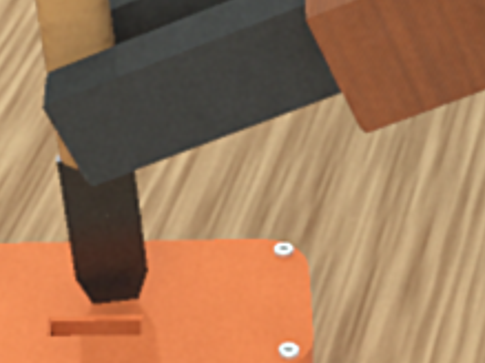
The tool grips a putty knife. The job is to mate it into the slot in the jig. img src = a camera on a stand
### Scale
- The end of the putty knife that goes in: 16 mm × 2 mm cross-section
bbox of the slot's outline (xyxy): [50, 317, 140, 334]
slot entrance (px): (95, 325)
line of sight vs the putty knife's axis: 51.3°
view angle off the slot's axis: 52.3°

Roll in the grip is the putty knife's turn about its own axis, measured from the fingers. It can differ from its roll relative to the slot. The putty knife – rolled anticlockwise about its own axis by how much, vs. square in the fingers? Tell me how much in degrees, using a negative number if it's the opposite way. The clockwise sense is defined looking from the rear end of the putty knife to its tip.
4.6
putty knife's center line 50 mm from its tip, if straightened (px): (104, 107)

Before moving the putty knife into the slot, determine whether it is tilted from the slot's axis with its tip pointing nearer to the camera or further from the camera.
further

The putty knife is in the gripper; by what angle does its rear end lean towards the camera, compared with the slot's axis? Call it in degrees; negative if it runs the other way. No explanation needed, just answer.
1.7

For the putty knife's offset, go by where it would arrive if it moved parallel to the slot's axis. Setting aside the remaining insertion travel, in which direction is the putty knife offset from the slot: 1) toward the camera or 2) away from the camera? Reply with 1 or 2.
2
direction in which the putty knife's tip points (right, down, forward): [0.10, 0.76, 0.65]

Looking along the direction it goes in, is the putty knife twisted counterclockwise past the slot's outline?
Yes.

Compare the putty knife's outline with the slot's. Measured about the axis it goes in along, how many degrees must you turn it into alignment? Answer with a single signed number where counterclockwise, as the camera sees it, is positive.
-4.6 degrees

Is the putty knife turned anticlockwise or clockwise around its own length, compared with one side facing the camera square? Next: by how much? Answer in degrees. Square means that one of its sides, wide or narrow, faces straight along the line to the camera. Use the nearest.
clockwise, 2.2°
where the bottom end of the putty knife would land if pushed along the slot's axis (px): (115, 302)
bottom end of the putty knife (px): (115, 300)

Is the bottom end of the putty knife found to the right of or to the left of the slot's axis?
right

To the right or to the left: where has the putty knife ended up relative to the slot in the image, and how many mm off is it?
To the right, 5 mm

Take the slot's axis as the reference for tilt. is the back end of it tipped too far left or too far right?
left

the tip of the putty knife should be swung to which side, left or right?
left
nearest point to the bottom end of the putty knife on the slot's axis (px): (95, 323)
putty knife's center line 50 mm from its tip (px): (88, 112)
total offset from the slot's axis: 9 mm
